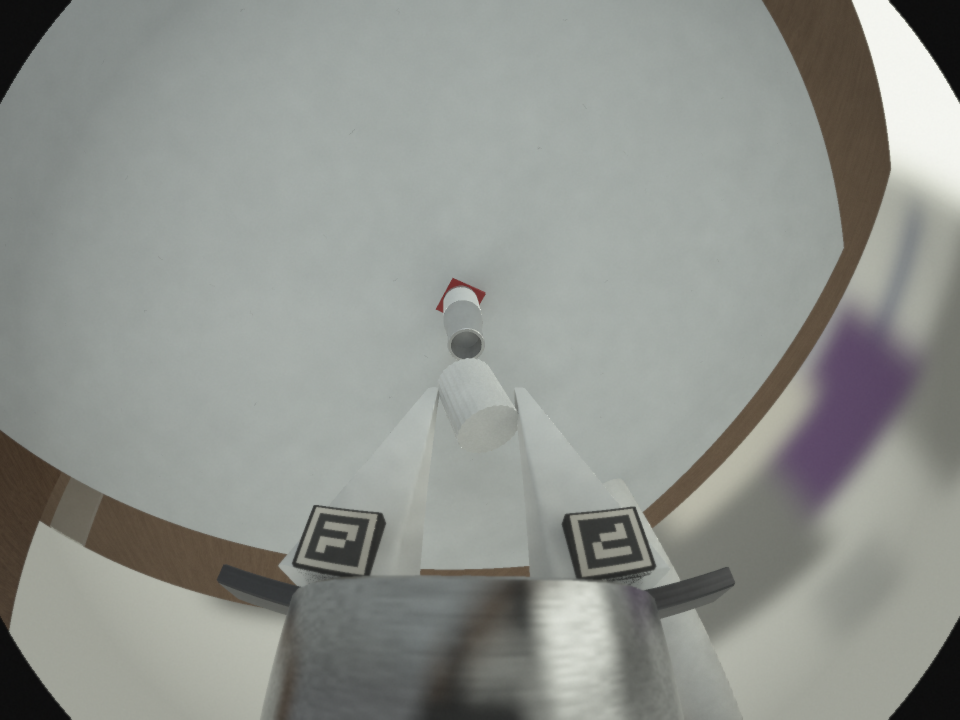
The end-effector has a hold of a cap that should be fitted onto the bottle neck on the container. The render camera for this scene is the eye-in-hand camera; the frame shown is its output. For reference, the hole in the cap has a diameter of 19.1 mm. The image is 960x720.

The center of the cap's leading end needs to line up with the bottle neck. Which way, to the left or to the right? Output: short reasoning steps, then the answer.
Leading end at [464, 382], bottle neck at [466, 345]
Gap along the axis ≈ 26.8 mm
Pushed straight on, it lands at [461, 352]
Its miss has a component of 5.5 px to the left
Scale that way ≈ 2.04 px/mm
Offset = 5.5 / 2.04 = 2.7 mm
Answer: Right
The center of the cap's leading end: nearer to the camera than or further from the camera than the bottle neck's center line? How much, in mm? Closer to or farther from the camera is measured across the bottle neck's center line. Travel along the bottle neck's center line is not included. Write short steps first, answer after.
Leading end at [464, 382], bottle neck at [466, 345]
Gap along the axis ≈ 26.8 mm
Pushed straight on, it lands at [461, 352]
Its miss has a component of 6.2 px further from the camera
Scale that way ≈ 1.81 px/mm
Offset = 6.2 / 1.81 = 3.4 mm
Answer: 3.4 mm further
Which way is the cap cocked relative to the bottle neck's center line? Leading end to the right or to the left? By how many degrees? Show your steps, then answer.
Leading end at [464, 382]
20 mm back along its center line: [480, 413]
If it were straight, that would be at [467, 411]
The difference has a component of 12.6 px to the right
At about 2.65 px/mm, that's 12.6 / 2.65 = 4.8 mm
Its rear end leans asin(4.8 / 20) = 14° that way, so its leading end points to the left
Answer: 14 degrees left
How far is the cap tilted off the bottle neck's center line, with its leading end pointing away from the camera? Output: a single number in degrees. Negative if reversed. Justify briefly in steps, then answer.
Leading end at [464, 382]
20 mm back along its center line: [480, 413]
If it were straight, that would be at [467, 411]
The difference has a component of 5.2 px further from the camera
At about 2.07 px/mm, that's 5.2 / 2.07 = 2.5 mm
Its rear end leans asin(2.5 / 20) = 7° that way, so its leading end points nearer to the camera
Answer: -7
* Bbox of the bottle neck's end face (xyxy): [447, 328, 484, 361]
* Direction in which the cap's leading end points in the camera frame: [-0.34, -0.55, 0.76]
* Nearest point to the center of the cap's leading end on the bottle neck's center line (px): [470, 374]
